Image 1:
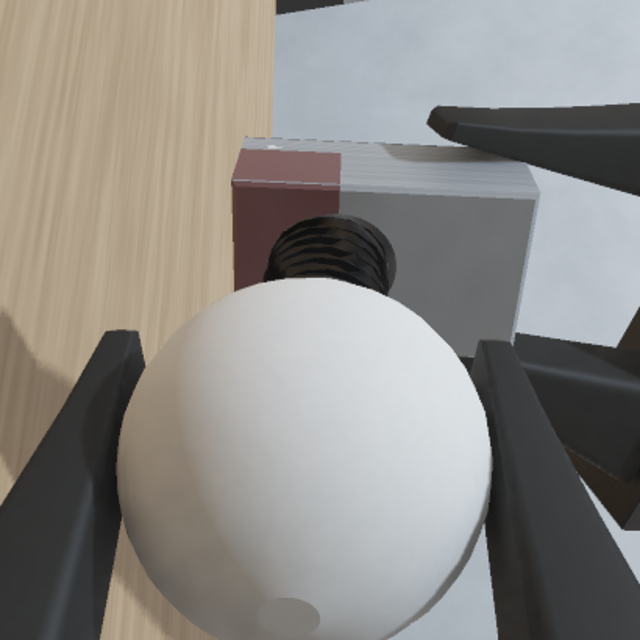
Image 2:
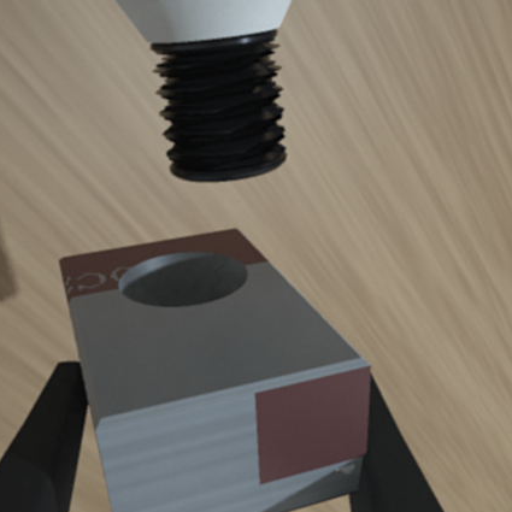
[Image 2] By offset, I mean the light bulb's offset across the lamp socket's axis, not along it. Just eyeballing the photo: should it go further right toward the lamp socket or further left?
It should go further left.

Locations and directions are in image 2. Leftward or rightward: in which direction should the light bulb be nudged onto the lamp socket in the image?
Leftward

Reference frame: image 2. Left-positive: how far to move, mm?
6 mm

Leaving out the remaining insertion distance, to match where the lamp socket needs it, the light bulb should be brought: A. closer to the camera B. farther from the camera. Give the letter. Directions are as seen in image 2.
A

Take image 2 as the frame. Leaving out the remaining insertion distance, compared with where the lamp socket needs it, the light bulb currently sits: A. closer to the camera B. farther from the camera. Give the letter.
B

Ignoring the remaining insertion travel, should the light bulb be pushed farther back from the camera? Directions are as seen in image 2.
No.

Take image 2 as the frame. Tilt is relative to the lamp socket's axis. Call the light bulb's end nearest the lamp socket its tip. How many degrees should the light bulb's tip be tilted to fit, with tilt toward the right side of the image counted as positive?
-3°

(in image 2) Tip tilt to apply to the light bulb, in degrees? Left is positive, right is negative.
+3°
